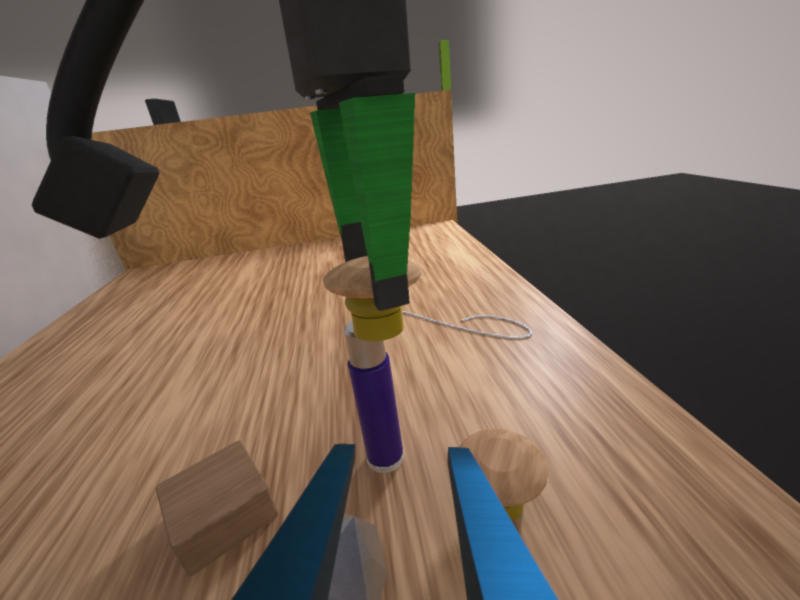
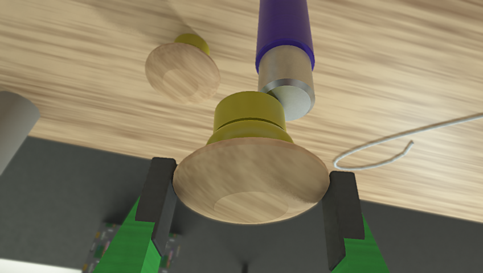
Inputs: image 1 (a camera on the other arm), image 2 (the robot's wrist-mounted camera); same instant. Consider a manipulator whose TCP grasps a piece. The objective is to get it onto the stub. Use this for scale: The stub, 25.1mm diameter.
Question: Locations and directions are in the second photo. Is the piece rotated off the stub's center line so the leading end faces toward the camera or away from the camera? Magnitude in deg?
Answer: toward, 3°
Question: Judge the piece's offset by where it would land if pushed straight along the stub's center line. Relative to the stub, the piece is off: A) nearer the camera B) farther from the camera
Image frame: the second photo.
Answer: B
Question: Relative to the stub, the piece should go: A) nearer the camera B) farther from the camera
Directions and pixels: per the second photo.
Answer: A
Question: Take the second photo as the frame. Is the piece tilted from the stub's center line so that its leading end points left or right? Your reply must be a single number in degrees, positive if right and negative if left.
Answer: -4
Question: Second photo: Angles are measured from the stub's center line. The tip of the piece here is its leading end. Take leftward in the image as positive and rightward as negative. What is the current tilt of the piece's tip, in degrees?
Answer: 4°
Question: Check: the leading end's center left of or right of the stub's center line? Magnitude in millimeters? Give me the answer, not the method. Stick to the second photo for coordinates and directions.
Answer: left, 16 mm
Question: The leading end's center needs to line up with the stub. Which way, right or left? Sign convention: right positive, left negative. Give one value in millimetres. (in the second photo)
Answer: 16
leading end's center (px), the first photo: (378, 330)
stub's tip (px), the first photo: (362, 324)
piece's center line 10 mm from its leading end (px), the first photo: (377, 315)
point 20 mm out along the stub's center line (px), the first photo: (357, 297)
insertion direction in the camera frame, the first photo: [0.11, 0.89, 0.44]
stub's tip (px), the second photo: (285, 104)
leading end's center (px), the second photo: (249, 115)
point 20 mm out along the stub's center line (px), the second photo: (286, 139)
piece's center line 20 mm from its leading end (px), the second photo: (250, 152)
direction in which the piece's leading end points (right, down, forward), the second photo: [0.00, -0.80, 0.61]
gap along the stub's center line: 2 mm
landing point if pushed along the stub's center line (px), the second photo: (249, 113)
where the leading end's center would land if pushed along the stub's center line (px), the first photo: (379, 332)
